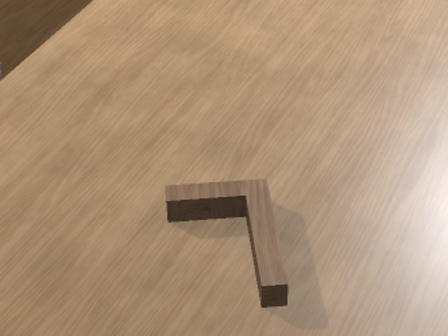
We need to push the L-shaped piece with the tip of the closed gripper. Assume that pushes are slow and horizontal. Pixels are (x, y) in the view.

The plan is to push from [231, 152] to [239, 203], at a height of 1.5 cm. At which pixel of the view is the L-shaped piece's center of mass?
[243, 226]

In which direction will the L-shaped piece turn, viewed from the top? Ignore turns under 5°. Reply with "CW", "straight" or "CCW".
straight
